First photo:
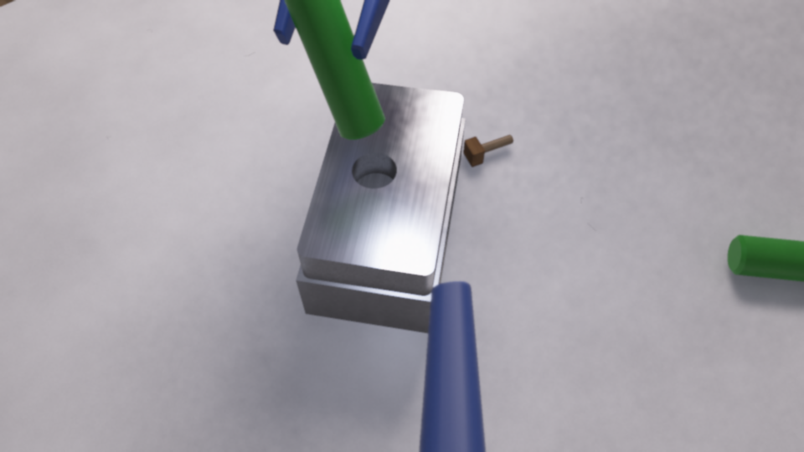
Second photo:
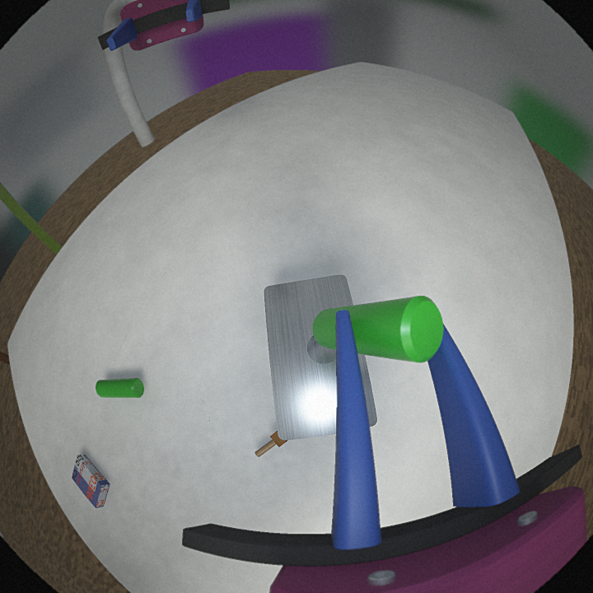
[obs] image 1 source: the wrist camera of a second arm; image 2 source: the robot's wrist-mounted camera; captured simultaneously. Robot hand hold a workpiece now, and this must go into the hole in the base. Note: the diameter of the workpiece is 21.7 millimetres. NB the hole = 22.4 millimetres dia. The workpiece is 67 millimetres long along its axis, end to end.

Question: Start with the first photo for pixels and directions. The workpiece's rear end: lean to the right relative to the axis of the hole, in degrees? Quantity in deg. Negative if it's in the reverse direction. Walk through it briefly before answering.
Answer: Lower end at [364, 130]
50 mm back along its center line: [322, 24]
If it were straight, that would be at [357, 46]
The difference has a component of 35.0 px to the left
At about 2.48 px/mm, that's 35.0 / 2.48 = 14.1 mm
Its rear end leans asin(14.1 / 50) = 16° that way, so its lower end points to the right
=> -16
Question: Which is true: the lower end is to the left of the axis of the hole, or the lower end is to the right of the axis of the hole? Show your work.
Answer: Lower end at [364, 130], hole at [374, 170]
Gap along the axis ≈ 32.3 mm
Pushed straight in, it lands at [367, 173]
Its miss has a component of 7.1 px to the left
Scale that way ≈ 2.03 px/mm
Offset = 7.1 / 2.03 = 3.5 mm
=> left
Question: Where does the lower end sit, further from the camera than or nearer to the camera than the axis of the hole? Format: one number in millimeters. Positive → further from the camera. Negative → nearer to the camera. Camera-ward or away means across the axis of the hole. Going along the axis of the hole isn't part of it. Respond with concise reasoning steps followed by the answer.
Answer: The first photo: lower end at [364, 130], hole at [374, 170]
The second photo: lower end at [329, 328], hole at [323, 347]
Let g be the gap along the axis, d the offset away from the first photo's camera, and s the offset to the right in the first photo
s ≈ -3.5 mm
In the first photo it looks 18.3 mm out along the axis: 0.61 g + 0.8 d + 0.01 s = 18.3
In the second photo it looks 10.6 mm out along the axis: 0.24 g - 0.87 d - 0.44 s = 10.6
Solving: g = 32.1 mm, d = -1.6 mm
=> -1.6
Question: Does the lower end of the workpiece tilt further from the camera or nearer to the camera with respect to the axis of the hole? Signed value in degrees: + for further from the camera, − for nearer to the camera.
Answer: -28
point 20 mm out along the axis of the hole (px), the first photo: [372, 144]
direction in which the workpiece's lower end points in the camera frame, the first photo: [0.32, 0.82, 0.48]
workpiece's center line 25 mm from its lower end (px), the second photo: [354, 328]
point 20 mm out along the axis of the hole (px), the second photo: [324, 339]
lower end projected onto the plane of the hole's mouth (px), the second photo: [327, 343]
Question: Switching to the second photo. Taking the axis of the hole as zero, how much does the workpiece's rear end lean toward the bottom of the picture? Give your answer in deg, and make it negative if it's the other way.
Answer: 18
